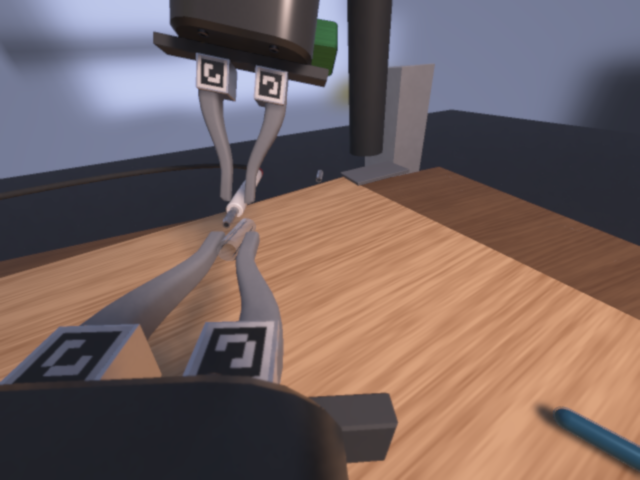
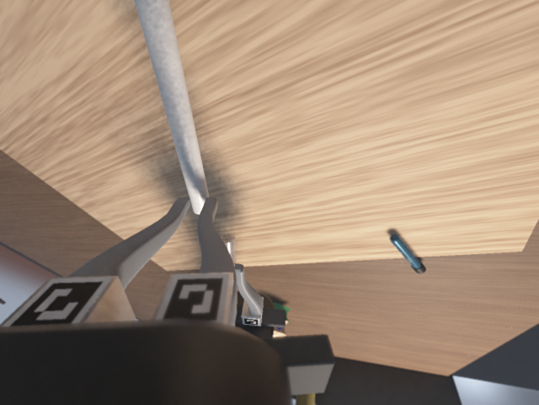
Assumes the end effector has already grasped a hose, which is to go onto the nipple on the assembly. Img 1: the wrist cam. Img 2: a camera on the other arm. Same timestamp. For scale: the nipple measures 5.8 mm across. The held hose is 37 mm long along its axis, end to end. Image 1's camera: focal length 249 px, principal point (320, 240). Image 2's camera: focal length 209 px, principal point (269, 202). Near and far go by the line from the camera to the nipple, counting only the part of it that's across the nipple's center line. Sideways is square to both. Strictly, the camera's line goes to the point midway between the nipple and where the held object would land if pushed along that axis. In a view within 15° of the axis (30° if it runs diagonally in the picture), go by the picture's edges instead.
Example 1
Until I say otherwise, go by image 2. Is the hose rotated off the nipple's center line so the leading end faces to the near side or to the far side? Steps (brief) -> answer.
Leading end at (227, 237)
10 mm back along its center line: (227, 249)
If it were straight, that would be at (228, 247)
The difference has a component of 1.8 px to the near side
At about 1.16 px/mm, that's 1.8 / 1.16 = 1.6 mm
Its back end leans asin(1.6 / 10) = 9° that way, so its leading end points to the far side
So: Far side
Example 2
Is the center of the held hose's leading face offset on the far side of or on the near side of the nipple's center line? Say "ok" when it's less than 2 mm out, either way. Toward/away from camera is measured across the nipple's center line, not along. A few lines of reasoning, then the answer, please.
Image 2: leading end at (227, 237), nipple at (208, 232)
Image 1: leading end at (247, 226), nipple at (226, 224)
Let g be the gap along the axis, d the offset away from image 2's camera, and s the offset to the right in image 2
s ≈ 11.1 mm
In image 2 it looks 6.2 mm out along the axis: 0.69 g - 0.72 d + 0.04 s = 6.2
In image 1 it looks -4.7 mm out along the axis: 0.5 g + 0.85 d - 0.16 s = -4.7
Solving: g = 2.9 mm, d = -5.2 mm
So: Near side
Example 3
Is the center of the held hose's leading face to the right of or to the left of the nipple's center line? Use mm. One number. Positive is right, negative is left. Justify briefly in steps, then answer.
Leading end at (227, 237), nipple at (208, 232)
Gap along the axis ≈ 3.0 mm
Pushed straight on, it lands at (226, 234)
Its miss has a component of 17.8 px right
Scale that way ≈ 1.6 px/mm
Offset = 17.8 / 1.6 = 11.1 mm
So: 11.1
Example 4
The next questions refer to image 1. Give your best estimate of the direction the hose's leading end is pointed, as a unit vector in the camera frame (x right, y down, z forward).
[-0.06, -0.32, 0.94]
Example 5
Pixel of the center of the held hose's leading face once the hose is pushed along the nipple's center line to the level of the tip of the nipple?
(248, 224)
